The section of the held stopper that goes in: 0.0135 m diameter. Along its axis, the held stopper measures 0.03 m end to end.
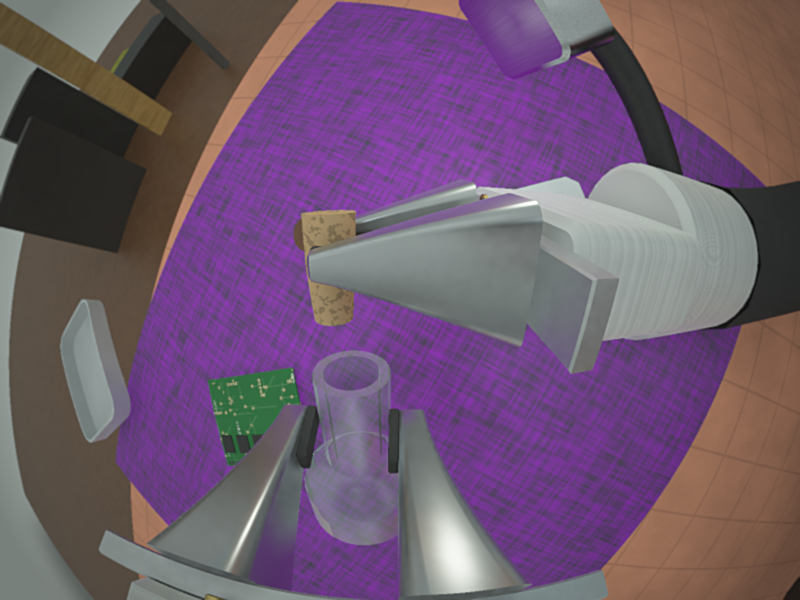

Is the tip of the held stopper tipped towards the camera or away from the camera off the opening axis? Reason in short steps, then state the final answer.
If it were straight, the held stopper would be seen about 63° from end-on
It's seen about 68° from end-on
Its tail end leans 68 - 63 = 5° away from the camera, so its tip points towards the camera
Answer: towards

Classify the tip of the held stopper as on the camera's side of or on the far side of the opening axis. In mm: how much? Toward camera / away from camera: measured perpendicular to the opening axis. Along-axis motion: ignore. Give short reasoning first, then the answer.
Tip at (334, 318), opening at (351, 372)
Gap along the axis ≈ 4.8 mm
Pushed straight in, it lands at (335, 332)
Its miss has a component of 40.3 px away from the camera
Scale that way ≈ 2.05 px/mm
Offset = 40.3 / 2.05 = 19.7 mm
Answer: far side, 19.7 mm

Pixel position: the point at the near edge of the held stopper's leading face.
(334, 325)

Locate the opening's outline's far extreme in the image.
(349, 356)

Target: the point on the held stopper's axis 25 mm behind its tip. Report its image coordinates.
(329, 229)

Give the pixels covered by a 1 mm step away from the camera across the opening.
2.5

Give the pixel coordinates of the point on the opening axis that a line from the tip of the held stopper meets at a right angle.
(349, 355)

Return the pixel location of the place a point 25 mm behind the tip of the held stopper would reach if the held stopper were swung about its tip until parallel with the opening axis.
(328, 231)
